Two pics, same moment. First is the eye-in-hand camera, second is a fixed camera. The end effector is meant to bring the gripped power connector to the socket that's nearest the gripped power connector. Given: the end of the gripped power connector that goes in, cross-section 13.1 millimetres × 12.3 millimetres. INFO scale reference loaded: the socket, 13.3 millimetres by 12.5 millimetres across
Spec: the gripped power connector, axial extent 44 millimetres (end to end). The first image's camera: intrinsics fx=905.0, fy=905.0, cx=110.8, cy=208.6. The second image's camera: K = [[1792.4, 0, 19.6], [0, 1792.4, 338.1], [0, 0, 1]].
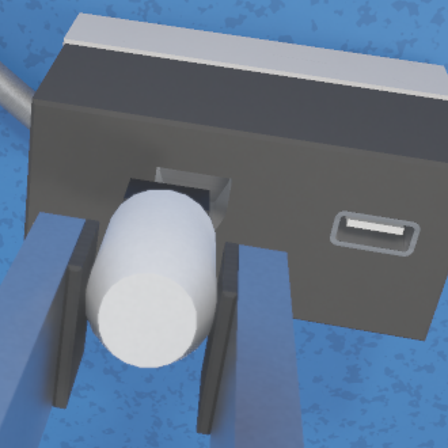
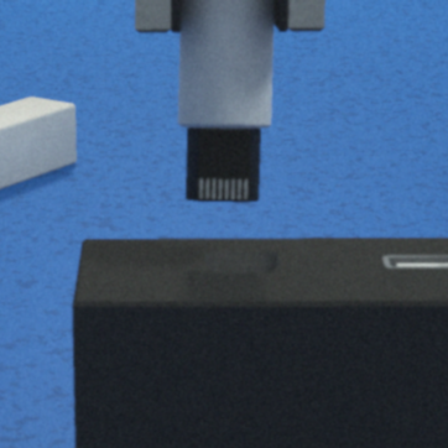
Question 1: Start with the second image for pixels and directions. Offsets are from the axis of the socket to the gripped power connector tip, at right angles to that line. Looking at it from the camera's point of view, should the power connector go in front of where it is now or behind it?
front
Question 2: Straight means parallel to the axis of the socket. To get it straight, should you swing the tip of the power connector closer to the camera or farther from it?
farther
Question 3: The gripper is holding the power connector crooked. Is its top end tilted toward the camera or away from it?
away
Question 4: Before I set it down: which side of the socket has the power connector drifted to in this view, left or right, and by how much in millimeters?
Left, 4 millimeters
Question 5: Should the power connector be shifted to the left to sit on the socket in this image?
No
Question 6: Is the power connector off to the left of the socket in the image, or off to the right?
It's off to the left.
